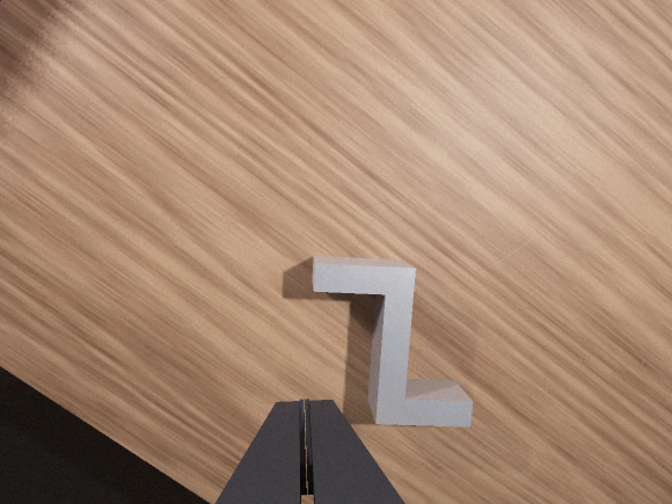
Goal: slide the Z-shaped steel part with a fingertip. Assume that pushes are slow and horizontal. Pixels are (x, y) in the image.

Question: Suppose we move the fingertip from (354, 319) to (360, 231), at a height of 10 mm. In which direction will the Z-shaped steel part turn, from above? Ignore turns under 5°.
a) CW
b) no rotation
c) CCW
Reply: a
